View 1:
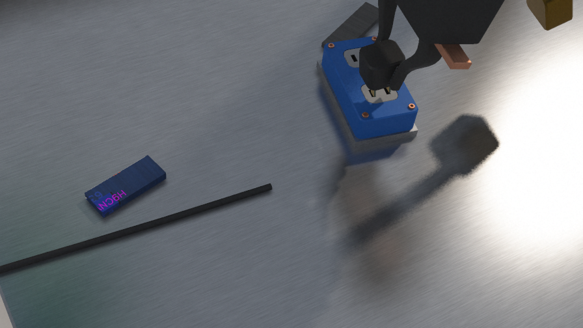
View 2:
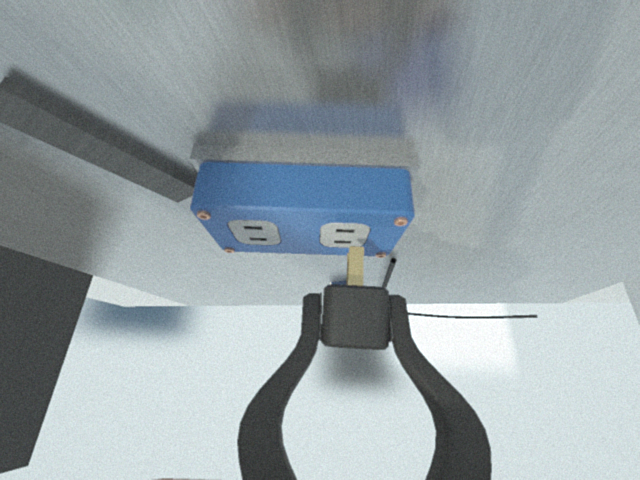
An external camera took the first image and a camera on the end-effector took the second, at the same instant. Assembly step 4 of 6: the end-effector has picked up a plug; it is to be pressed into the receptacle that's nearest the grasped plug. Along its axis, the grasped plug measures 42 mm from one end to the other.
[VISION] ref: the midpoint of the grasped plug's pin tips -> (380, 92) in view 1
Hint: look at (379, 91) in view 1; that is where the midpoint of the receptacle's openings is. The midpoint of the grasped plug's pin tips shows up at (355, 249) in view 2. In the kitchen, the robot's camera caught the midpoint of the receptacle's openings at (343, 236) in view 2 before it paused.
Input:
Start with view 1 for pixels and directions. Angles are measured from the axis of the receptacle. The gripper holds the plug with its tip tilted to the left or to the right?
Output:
The tip is tilted to the right.
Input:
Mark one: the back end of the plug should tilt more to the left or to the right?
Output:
right
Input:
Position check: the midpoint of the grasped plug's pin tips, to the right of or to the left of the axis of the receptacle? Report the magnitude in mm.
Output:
right, 1.0 mm
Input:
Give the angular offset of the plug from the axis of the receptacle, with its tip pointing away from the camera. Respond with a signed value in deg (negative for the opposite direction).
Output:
2.9
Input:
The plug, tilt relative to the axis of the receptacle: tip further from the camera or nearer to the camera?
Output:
further
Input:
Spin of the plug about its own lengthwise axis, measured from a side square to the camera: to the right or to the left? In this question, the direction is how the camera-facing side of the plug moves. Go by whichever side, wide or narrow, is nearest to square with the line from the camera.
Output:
right
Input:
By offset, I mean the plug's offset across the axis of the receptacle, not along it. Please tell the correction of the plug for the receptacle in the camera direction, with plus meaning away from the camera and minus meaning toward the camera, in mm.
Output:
+5.7 mm
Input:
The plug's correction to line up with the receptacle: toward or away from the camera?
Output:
Away
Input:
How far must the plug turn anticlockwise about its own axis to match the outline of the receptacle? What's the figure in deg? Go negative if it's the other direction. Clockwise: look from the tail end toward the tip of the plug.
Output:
-1.8
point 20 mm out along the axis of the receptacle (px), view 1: (383, 73)
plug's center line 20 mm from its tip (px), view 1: (381, 74)
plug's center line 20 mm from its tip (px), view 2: (354, 293)
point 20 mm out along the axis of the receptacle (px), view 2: (344, 278)
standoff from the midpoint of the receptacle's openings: 5.5 mm
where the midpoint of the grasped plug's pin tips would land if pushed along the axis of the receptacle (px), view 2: (354, 238)
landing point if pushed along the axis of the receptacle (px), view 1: (379, 97)
